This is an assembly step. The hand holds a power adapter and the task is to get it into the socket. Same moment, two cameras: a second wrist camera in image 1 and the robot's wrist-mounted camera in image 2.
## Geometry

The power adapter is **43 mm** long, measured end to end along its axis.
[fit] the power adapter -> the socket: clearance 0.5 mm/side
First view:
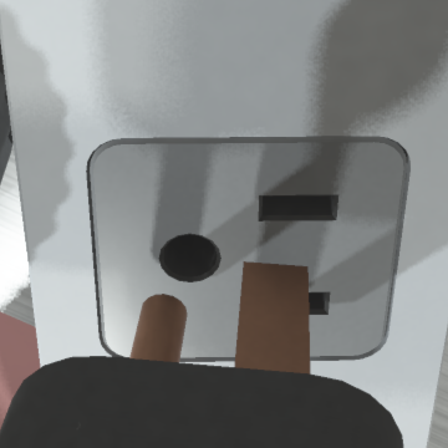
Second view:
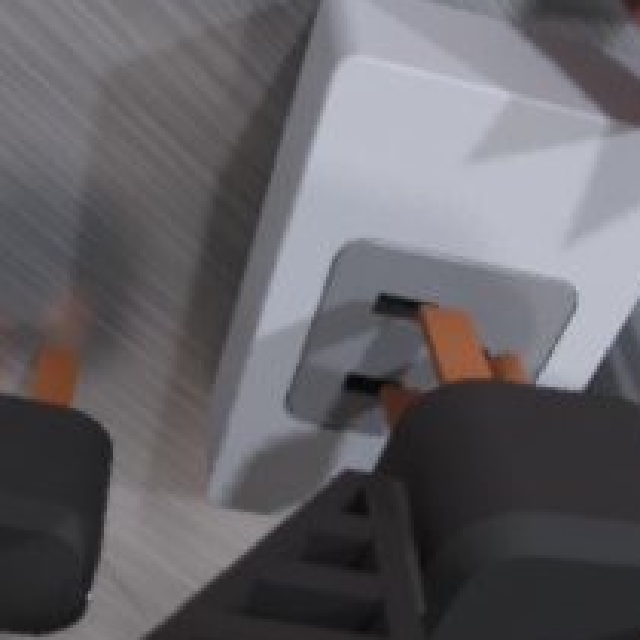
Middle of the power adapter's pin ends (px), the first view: (221, 313)
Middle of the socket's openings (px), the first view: (246, 257)
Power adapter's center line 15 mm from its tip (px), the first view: (208, 432)
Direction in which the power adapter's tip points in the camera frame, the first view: [0.10, -0.43, 0.90]
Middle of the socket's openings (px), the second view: (425, 356)
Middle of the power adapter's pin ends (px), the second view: (459, 357)
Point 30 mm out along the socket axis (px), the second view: (454, 517)
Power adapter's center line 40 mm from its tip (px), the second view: (545, 608)
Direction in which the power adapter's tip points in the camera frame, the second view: [-0.10, -0.78, 0.62]
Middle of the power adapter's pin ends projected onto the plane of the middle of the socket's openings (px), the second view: (454, 337)
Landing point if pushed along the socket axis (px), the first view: (220, 285)
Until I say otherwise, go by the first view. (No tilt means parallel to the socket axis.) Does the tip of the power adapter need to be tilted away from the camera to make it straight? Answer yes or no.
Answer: no
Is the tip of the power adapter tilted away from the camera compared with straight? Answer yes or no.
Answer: yes
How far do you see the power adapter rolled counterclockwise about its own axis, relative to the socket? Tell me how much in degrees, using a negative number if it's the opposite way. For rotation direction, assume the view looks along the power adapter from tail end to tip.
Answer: -1
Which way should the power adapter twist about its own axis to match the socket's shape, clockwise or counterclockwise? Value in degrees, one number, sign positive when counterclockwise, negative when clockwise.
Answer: +1
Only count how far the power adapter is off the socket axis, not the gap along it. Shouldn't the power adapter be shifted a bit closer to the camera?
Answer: Yes
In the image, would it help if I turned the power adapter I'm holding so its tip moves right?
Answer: No
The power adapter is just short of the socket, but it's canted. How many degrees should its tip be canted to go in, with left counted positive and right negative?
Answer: +6°
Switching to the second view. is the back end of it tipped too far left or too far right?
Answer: right
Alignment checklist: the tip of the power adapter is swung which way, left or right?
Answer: left
